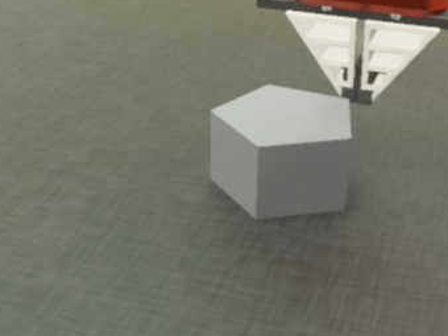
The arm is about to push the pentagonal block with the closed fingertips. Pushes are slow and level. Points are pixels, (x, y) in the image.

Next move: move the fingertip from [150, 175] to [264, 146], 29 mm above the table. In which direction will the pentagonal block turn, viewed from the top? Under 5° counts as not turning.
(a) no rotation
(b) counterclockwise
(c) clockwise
b
